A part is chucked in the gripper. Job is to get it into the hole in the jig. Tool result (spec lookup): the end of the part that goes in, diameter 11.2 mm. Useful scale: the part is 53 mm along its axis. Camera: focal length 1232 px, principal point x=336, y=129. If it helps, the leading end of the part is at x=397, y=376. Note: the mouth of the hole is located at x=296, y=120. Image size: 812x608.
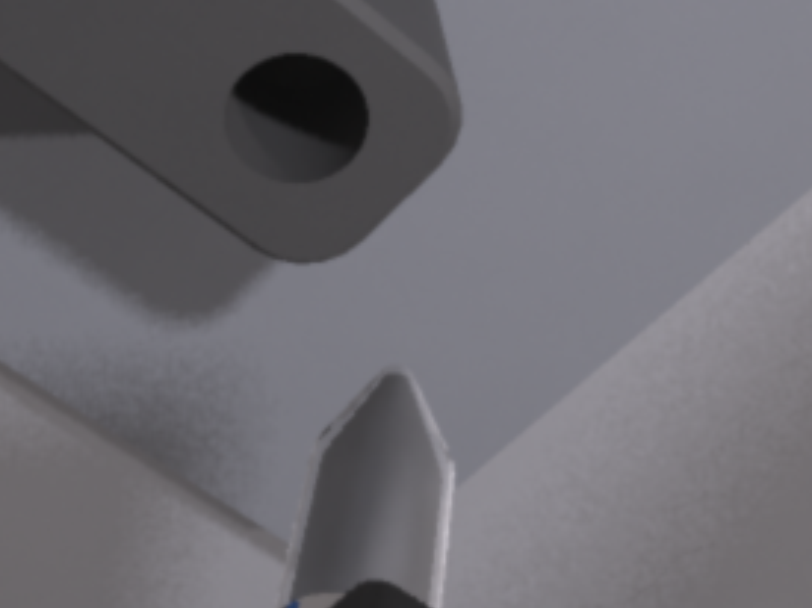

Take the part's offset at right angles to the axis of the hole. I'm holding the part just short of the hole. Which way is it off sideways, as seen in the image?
Right.

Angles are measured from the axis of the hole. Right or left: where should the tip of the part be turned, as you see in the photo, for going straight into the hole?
left

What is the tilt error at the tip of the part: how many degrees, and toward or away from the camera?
5° toward the camera

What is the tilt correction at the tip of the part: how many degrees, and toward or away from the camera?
5° away from the camera

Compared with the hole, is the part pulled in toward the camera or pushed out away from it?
Pushed out

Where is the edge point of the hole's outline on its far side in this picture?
x=300, y=183

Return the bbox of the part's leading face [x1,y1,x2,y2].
[380, 364, 413, 388]

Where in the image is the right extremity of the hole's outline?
x=369, y=117

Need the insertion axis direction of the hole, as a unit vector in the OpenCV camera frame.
[-0.02, -0.44, 0.90]

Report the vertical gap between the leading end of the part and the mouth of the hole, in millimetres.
27 mm

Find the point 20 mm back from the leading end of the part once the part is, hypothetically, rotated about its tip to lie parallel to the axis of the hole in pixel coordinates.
x=414, y=555

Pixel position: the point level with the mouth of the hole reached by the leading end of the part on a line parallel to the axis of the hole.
x=381, y=215

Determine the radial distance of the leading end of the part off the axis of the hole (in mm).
14 mm
